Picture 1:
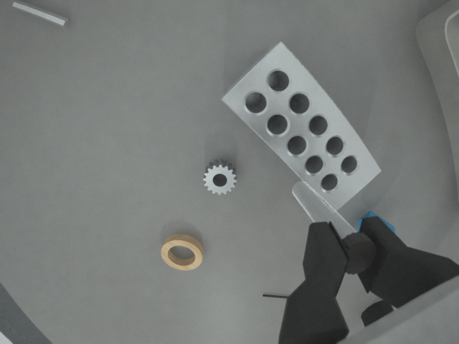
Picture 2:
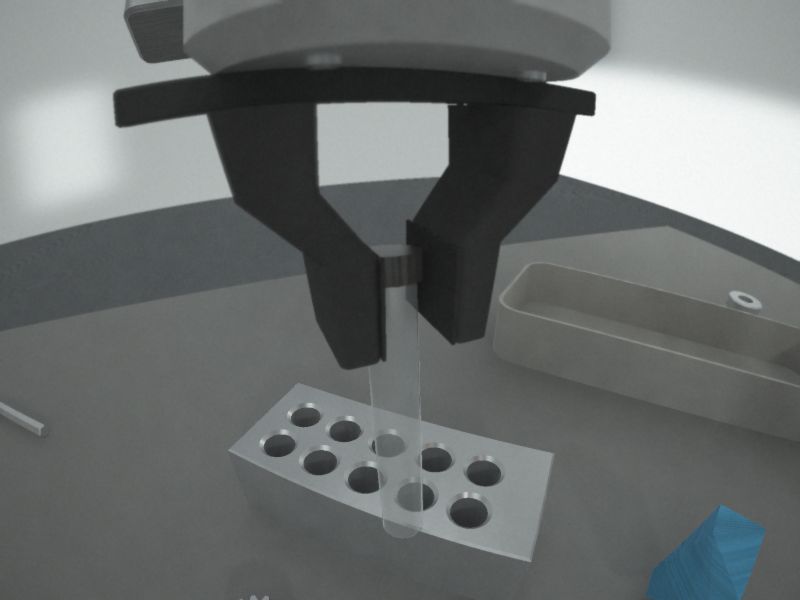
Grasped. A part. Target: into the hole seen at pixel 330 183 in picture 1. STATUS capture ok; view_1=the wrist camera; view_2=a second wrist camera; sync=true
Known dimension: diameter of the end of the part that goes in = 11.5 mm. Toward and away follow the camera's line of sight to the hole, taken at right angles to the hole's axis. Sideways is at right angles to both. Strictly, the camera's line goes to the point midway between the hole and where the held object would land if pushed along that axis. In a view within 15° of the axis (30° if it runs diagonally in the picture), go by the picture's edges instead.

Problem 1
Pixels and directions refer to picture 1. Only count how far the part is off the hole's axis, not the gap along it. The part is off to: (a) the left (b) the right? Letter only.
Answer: a
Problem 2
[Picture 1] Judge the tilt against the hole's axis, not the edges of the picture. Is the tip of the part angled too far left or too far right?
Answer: Too far left
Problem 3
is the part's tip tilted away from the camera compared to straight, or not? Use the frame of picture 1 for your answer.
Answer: yes
